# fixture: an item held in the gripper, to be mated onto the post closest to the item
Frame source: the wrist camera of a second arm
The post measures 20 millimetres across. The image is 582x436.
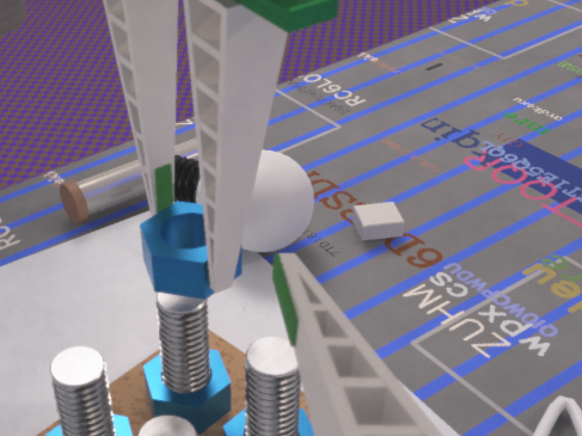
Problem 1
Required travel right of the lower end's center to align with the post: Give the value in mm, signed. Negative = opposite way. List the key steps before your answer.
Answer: Lower end at x=191, y=267, post at x=181, y=295
Gap along the axis ≈ 15.5 mm
Pushed straight on, it lands at x=193, y=299
Its miss has a component of 11.7 px right
Scale that way ≈ 2.67 px/mm
Offset = 11.7 / 2.67 = 4.4 mm
Answer: -4.4
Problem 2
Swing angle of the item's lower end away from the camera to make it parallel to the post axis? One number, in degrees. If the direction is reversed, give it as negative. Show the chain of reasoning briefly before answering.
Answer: Lower end at x=191, y=267
10 mm back along its center line: x=190, y=246
If it were straight, that would be at x=190, y=245
The difference has a component of 0.2 px toward the camera
At about 1.73 px/mm, that's 0.2 / 1.73 = 0.1 mm
Its rear end leans asin(0.1 / 10) = 1° that way, so its lower end points away from the camera
Answer: -1
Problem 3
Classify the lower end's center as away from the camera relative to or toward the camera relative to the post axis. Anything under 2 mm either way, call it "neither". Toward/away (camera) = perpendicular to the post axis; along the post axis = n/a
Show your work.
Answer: Lower end at x=191, y=267, post at x=181, y=295
Gap along the axis ≈ 15.5 mm
Pushed straight on, it lands at x=193, y=299
Its miss has a component of 5.1 px toward the camera
Scale that way ≈ 1.76 px/mm
Offset = 5.1 / 1.76 = 2.9 mm
Answer: Toward
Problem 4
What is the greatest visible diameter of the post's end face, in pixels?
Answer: 48
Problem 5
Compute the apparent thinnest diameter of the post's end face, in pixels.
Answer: 31
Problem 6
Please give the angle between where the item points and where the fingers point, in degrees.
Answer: 1
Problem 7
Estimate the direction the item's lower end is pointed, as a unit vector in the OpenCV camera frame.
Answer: [0.09, 0.78, 0.62]
